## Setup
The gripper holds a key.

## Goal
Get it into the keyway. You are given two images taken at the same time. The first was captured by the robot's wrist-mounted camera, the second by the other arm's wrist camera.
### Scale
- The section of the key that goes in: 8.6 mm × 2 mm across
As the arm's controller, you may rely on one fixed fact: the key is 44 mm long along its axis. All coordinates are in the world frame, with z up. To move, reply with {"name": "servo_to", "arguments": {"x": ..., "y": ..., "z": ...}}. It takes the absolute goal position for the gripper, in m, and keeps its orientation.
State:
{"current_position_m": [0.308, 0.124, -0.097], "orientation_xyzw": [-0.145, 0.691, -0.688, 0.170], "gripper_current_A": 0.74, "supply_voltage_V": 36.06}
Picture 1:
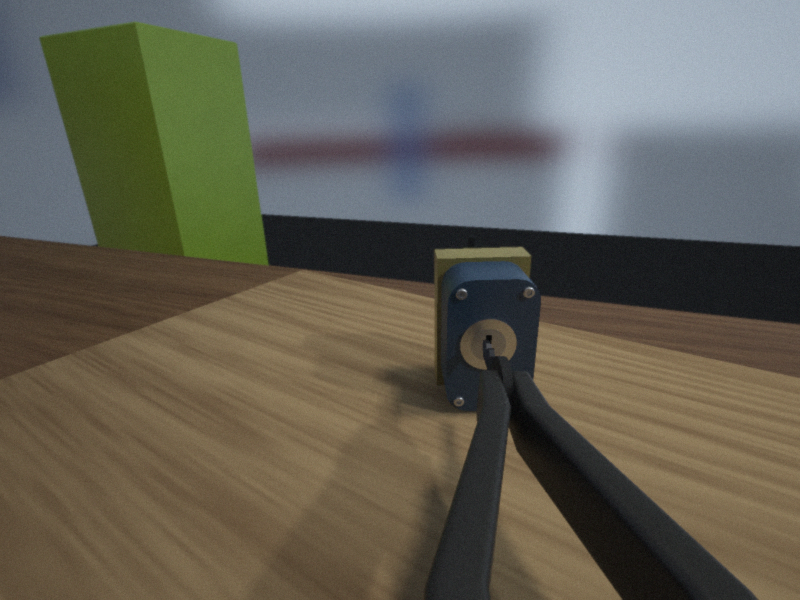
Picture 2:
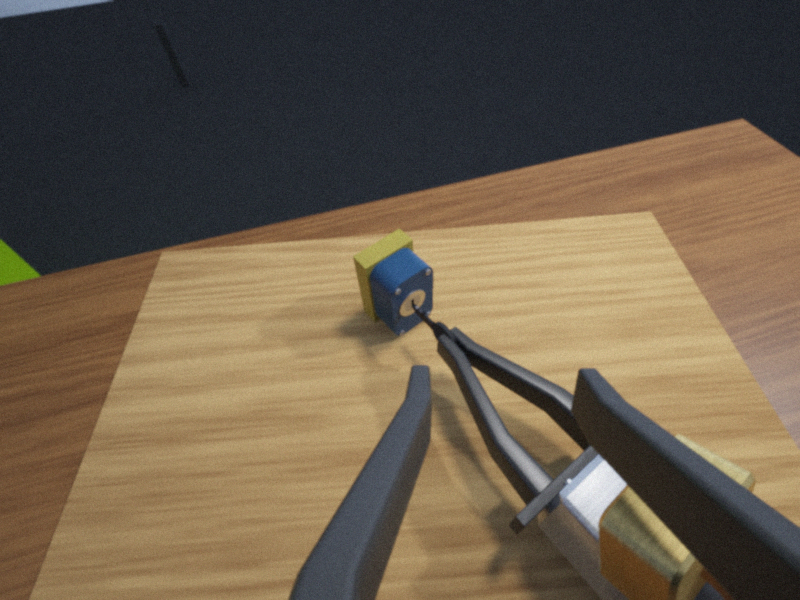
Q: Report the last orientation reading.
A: [-0.145, 0.691, -0.688, 0.170]
